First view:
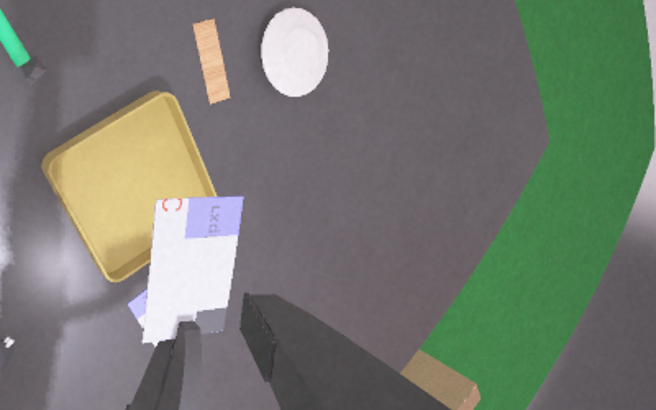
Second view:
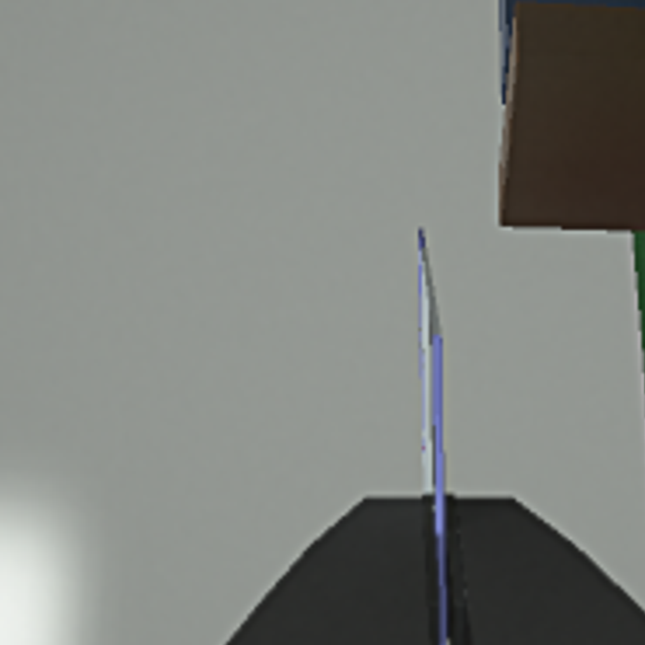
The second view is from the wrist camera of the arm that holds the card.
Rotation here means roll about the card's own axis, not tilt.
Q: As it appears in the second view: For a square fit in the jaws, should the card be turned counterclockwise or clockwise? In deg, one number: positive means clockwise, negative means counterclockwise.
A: 1

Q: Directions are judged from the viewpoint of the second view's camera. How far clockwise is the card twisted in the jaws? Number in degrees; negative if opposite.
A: -1
